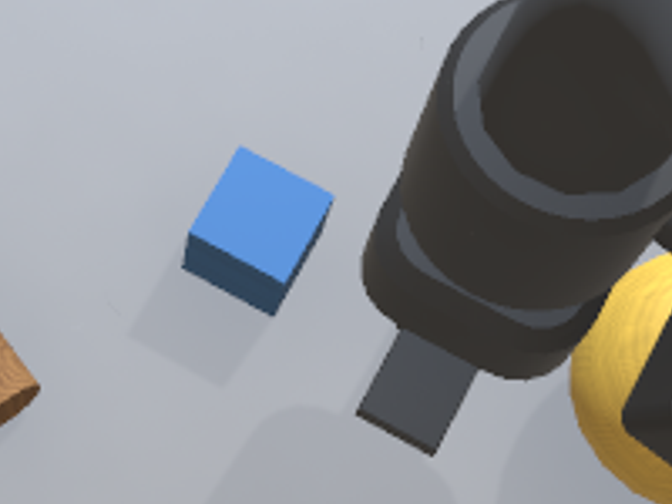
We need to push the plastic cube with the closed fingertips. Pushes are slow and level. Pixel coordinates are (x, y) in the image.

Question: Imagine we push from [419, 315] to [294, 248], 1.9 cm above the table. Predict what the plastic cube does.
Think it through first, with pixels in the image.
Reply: In the image, it goes mostly left.
The center of mass is at [256, 232]. Projected to the push's height, it's at [257, 228].
The push's line passes through the center of mass.
Pushing left, through the center of mass, slides it with almost no turn.
Answer: It slides along with almost no turn.
